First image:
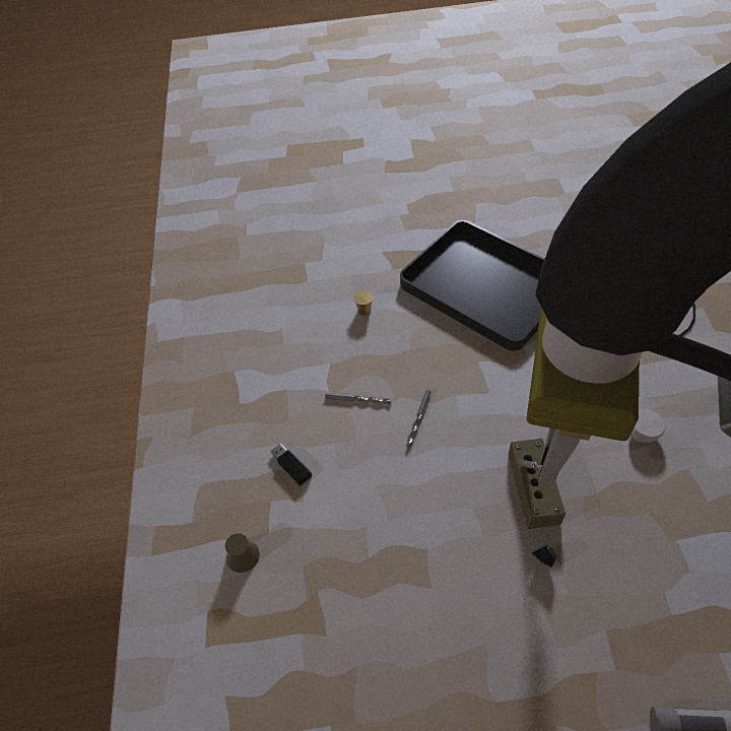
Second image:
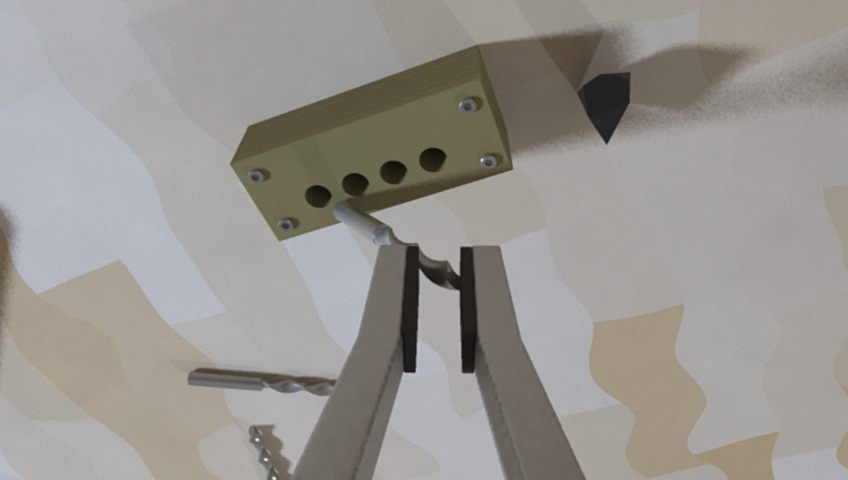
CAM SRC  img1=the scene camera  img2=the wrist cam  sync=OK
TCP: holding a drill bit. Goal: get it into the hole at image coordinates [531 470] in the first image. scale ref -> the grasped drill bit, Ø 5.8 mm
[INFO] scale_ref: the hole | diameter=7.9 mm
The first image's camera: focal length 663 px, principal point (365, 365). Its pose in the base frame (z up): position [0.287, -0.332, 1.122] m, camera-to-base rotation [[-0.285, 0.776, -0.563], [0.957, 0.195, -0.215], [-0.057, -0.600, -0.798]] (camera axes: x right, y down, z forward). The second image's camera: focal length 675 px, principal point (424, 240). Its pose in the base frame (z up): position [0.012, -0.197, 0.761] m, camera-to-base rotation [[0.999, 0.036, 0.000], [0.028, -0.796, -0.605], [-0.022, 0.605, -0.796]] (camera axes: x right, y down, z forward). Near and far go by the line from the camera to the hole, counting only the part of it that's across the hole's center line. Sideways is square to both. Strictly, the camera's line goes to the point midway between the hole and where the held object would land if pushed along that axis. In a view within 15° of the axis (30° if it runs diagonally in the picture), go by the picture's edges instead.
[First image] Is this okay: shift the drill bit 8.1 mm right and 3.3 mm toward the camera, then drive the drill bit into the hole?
Not yet. Swing the drill bit's rear end 22° left and 28° away from the camera, pivoting on its leading end. Then make that move, and slide it straight in.
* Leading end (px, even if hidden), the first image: (523, 463)
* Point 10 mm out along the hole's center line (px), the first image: (533, 464)
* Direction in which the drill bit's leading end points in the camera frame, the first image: [-0.13, 0.07, 0.99]
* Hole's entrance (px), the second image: (355, 184)
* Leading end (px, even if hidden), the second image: (341, 210)
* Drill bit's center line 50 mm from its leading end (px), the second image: (420, 258)
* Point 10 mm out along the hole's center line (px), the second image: (351, 204)
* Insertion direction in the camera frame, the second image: [0.02, -0.60, 0.80]
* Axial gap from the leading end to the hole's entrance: 1.5 mm
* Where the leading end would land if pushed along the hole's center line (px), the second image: (342, 207)
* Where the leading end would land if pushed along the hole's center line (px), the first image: (523, 464)
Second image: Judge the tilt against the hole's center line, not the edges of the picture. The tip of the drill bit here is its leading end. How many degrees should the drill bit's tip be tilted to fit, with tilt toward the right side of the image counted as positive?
23°
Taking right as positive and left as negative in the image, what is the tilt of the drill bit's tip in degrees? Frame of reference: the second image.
-23°
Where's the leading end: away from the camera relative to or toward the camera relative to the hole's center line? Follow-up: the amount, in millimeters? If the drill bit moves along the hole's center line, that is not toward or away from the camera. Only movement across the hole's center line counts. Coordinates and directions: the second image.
Away, 8.5 mm
